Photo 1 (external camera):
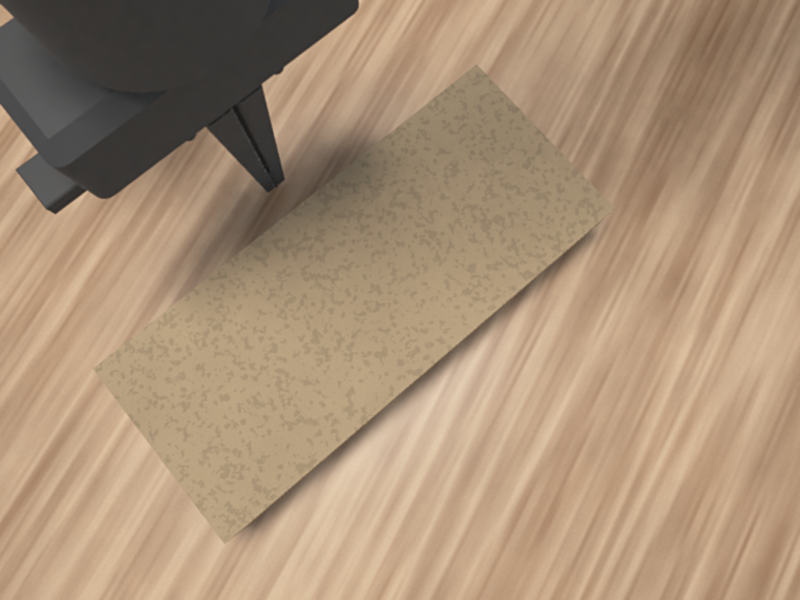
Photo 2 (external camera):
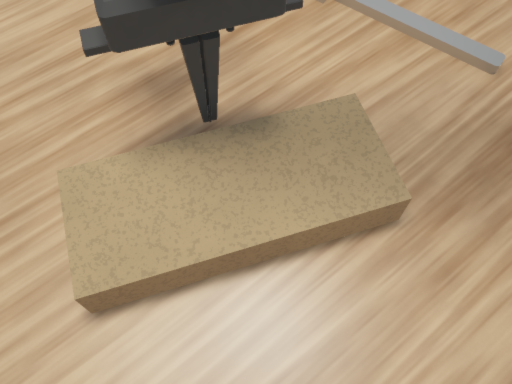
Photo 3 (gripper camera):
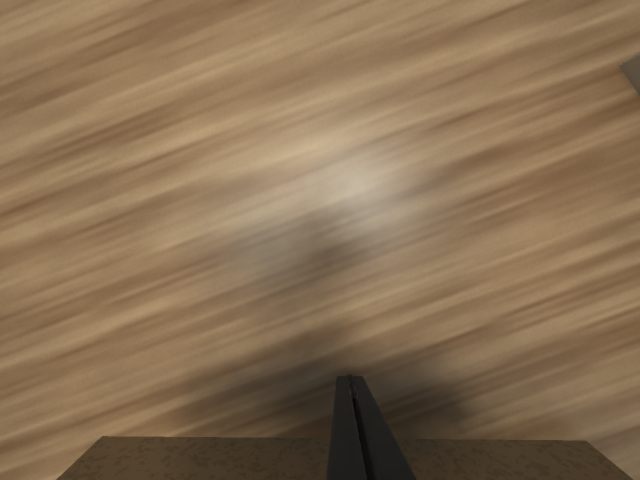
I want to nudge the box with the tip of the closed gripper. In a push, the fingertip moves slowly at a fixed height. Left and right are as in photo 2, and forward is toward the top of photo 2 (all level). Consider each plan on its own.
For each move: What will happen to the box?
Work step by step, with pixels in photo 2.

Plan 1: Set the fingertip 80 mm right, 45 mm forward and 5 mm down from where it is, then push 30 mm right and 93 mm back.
Center of mass: (232, 195)
Path: (311, 74) to (361, 174)
Looking along the push, its line passes 92 mm left of the center of mass.
Pushing on the left turns it clockwise.
Answer: It slides, and turns clockwise by about 25° (seen from above).

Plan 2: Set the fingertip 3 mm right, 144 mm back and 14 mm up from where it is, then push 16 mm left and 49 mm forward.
Center of mass: (232, 195)
Path: (199, 303) to (178, 223)
Looking along the push, its line passes 39 mm left of the center of mass.
Pushing on the left turns it clockwise.
Answer: It slides, and turns clockwise by about 15° (seen from above).

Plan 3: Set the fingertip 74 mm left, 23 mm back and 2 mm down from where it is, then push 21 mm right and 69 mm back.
Center of mass: (232, 195)
Path: (104, 142) to (119, 231)
Looking along the push, its line passes 77 mm right of the center of mass.
Pushing on the right turns it counterclockwise.
Answer: It slides, and turns counterclockwise by about 20° (seen from above).
